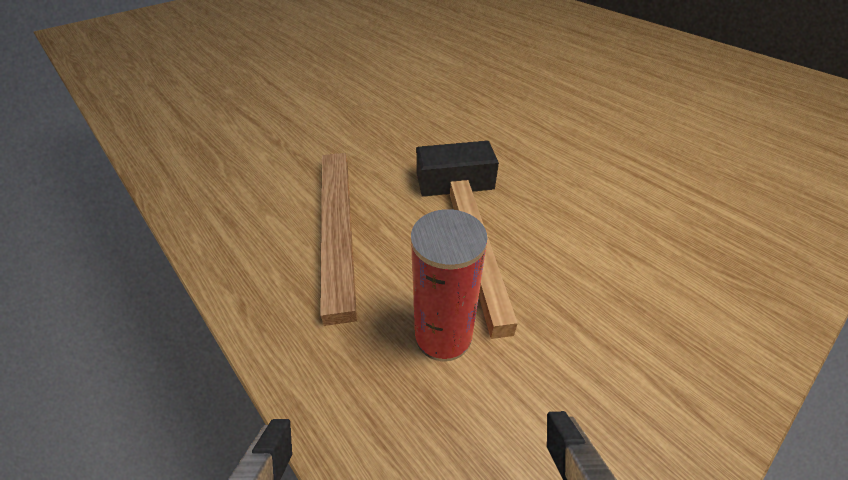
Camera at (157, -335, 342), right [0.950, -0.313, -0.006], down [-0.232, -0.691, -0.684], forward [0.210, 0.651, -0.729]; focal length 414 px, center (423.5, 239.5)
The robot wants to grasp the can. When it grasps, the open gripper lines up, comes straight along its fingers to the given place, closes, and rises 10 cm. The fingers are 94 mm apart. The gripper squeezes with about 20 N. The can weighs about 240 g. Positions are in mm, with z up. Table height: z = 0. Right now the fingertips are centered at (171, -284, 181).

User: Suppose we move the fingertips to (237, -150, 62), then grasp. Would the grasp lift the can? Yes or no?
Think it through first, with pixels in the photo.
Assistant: Open fingertips: (390, 296) and (505, 293)
Their height above the table: 62 mm
Way in: clear.
The fingers overlap it by 41 mm from their tips.
Width at the pads: 52 mm
Once gripped, the pads press on it head-on.
Weight: about 240 g
Center of mass: (445, 292)
The pads can hold that.
Answer: Yes

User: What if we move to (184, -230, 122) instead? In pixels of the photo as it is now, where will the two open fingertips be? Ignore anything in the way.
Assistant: (329, 368) and (496, 364)

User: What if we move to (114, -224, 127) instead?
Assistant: (195, 394) and (373, 389)
